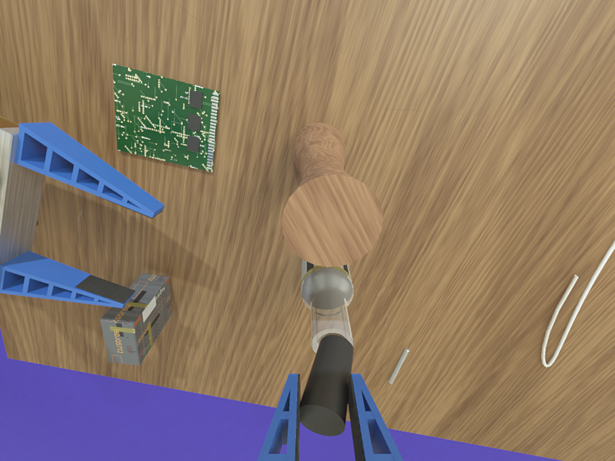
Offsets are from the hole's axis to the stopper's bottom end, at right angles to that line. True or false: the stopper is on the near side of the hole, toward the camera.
True
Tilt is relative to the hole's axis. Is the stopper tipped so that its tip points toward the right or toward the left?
Its tip points toward the right.
